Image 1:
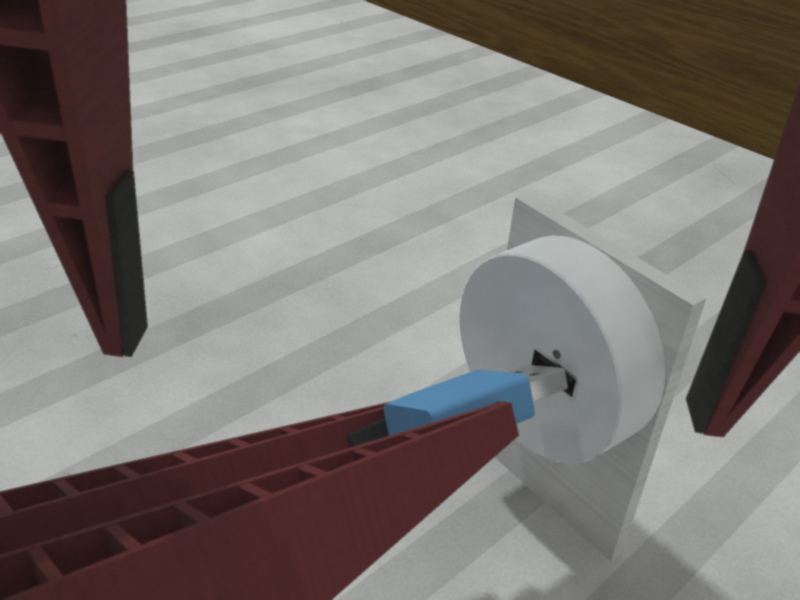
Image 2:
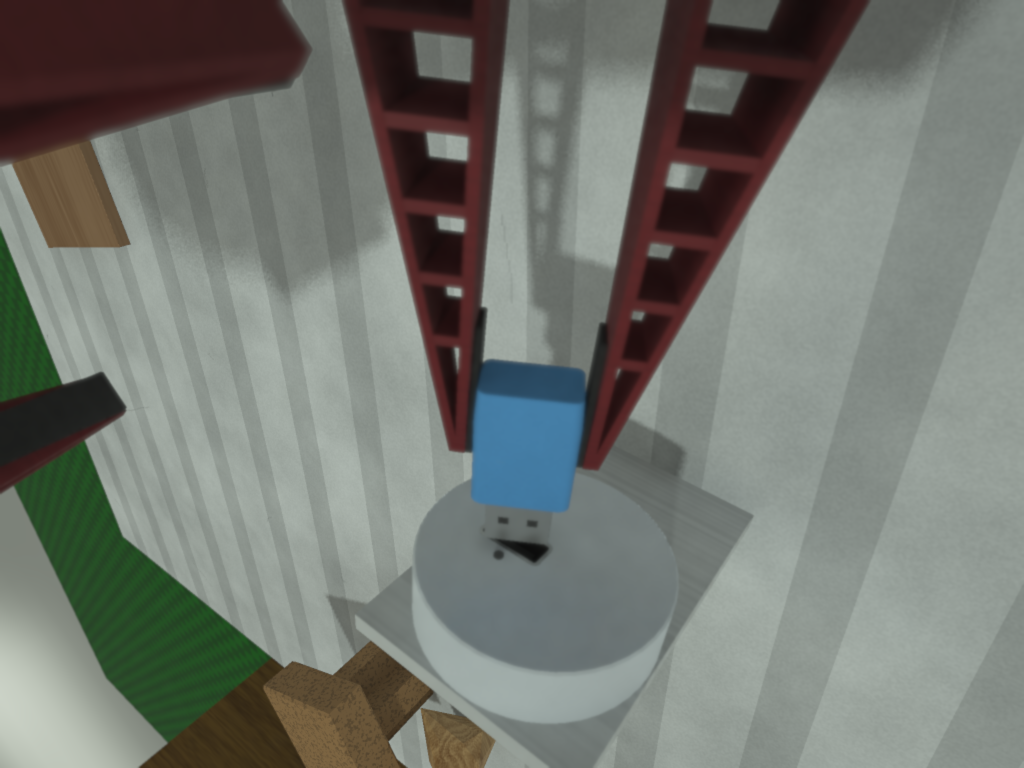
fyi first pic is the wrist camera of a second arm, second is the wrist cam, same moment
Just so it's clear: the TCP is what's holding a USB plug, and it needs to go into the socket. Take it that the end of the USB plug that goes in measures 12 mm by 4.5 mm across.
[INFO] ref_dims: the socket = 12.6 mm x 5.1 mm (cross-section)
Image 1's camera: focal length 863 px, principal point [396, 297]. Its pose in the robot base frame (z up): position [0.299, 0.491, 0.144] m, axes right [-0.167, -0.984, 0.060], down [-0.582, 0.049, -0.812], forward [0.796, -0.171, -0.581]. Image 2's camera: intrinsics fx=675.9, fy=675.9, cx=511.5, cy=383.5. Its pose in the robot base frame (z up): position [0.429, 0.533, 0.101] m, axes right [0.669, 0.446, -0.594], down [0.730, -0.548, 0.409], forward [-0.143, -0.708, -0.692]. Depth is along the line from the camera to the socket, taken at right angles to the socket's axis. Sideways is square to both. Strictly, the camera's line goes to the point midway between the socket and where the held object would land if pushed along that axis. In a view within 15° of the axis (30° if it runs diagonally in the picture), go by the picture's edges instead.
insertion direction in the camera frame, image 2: [-0.08, 0.82, 0.56]
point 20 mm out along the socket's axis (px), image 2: [525, 459]
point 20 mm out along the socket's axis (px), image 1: [484, 408]
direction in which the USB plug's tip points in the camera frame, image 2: [-0.06, 0.77, 0.63]
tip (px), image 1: [546, 376]
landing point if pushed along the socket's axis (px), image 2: [515, 539]
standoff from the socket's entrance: 1.9 mm
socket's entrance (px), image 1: [553, 372]
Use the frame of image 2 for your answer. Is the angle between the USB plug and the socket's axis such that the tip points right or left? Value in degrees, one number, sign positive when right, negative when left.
1
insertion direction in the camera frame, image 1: [0.79, -0.31, 0.52]
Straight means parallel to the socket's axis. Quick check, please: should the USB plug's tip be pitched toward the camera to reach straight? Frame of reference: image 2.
Yes
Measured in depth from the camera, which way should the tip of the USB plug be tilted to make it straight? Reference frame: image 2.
Toward the camera
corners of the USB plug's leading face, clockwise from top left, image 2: [486, 519], [548, 526], [547, 545], [483, 538]
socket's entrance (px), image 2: [515, 539]
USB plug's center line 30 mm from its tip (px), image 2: [529, 414]
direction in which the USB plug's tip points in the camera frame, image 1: [0.81, -0.22, 0.55]
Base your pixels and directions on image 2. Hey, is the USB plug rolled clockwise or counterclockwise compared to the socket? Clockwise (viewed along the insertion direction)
counterclockwise
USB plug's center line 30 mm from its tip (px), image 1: [438, 418]
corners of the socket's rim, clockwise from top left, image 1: [534, 348], [576, 380], [572, 398], [530, 366]
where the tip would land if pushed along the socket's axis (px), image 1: [553, 373]
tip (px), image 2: [516, 532]
